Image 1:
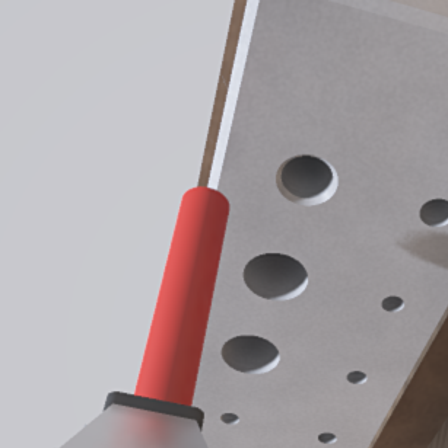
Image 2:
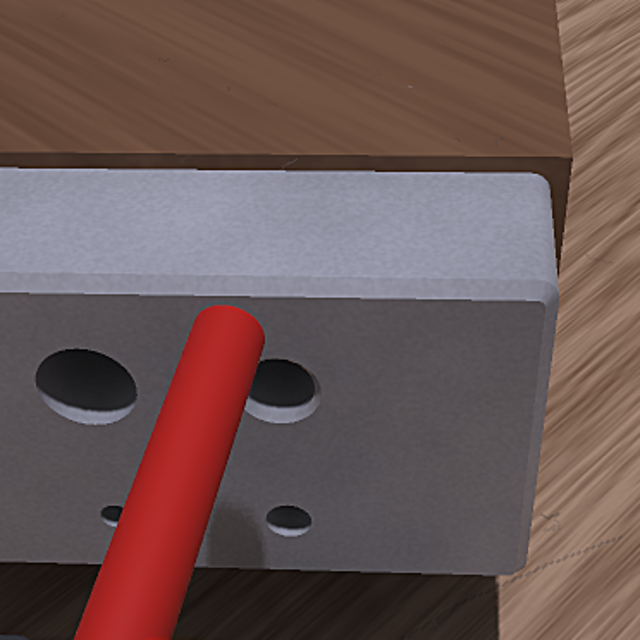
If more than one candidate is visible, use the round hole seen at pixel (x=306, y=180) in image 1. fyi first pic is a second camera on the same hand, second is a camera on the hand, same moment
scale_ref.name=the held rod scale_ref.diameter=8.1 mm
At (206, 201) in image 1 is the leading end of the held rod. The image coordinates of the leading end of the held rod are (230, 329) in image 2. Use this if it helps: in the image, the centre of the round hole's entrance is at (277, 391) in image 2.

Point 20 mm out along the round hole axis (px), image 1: (299, 257)
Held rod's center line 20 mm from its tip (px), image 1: (186, 292)
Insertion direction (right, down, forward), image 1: [0.06, -0.74, 0.67]
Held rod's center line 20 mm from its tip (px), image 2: (186, 457)
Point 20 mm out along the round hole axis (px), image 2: (261, 511)
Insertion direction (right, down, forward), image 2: [0.06, -0.74, 0.67]
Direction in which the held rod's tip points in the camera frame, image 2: [0.17, -0.74, 0.66]
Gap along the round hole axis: 7 mm
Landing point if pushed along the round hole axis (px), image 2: (238, 287)
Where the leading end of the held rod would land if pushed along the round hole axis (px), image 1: (212, 174)
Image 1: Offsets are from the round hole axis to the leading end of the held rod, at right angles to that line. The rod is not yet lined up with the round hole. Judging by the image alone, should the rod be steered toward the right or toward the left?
Toward the right
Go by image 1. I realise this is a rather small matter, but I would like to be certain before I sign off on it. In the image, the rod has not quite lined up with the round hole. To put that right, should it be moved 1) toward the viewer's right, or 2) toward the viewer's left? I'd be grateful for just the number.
1
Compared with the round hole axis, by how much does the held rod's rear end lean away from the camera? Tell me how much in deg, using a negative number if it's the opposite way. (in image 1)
6
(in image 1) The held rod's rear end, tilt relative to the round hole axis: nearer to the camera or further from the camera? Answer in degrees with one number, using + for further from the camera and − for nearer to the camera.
6
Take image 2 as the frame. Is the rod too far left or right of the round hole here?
left
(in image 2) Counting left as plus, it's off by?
6 mm
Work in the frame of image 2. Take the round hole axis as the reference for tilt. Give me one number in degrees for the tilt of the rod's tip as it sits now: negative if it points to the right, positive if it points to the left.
-6°
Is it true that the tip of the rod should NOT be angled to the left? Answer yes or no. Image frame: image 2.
no
